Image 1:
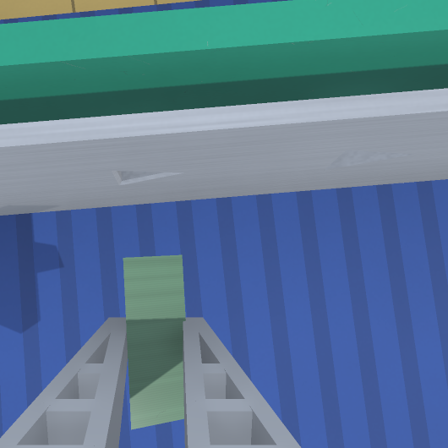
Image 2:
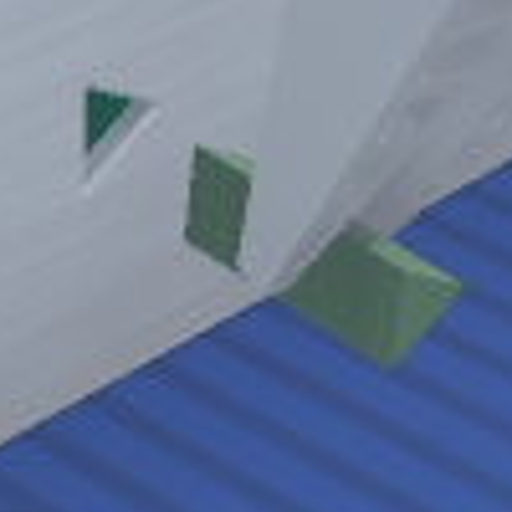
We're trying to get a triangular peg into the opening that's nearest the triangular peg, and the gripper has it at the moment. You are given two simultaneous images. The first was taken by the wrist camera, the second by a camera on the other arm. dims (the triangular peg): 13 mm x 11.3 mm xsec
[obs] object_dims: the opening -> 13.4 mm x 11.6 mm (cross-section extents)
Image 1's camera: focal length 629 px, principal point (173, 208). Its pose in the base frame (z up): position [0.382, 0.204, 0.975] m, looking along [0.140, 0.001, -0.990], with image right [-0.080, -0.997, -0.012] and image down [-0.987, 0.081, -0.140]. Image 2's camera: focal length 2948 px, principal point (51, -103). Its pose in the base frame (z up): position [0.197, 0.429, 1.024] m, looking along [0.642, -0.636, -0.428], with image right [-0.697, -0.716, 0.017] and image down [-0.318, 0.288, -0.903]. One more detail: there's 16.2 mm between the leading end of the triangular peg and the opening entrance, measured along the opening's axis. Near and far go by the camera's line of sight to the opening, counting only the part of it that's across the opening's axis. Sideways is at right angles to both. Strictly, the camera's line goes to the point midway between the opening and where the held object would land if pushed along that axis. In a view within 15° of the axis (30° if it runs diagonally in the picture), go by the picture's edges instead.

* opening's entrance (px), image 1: (138, 176)
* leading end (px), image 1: (144, 256)
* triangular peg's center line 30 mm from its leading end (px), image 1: (152, 412)
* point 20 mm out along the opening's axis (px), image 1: (145, 276)
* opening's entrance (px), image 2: (112, 129)
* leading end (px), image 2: (212, 181)
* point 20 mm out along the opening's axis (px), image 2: (237, 193)
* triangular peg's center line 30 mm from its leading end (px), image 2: (409, 303)
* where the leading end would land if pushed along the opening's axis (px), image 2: (111, 129)
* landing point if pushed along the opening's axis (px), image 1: (138, 176)
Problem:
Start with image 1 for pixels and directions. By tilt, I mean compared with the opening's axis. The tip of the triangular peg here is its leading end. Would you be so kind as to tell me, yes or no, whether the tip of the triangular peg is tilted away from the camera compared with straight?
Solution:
No
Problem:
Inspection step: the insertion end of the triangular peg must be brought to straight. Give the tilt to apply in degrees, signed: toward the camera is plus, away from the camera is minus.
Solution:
-3°
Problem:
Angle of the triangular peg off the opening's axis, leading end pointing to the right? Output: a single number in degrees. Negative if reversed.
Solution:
1
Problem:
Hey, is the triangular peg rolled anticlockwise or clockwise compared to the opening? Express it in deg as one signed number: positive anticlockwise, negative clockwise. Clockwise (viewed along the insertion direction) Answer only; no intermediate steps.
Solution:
-1
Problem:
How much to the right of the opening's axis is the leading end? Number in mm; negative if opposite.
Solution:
0.0
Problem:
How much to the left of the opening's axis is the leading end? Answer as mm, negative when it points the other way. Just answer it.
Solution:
0.0
